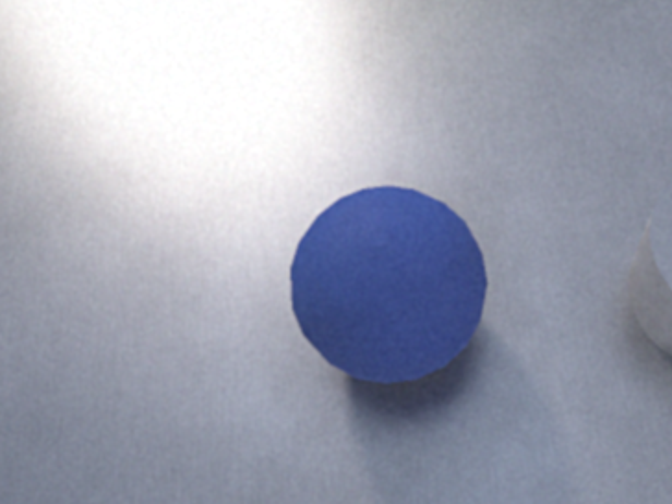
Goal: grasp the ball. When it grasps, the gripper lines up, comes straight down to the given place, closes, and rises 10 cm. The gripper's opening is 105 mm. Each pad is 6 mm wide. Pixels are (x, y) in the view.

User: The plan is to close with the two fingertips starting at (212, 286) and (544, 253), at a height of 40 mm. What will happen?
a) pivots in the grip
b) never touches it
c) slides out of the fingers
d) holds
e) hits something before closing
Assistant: d
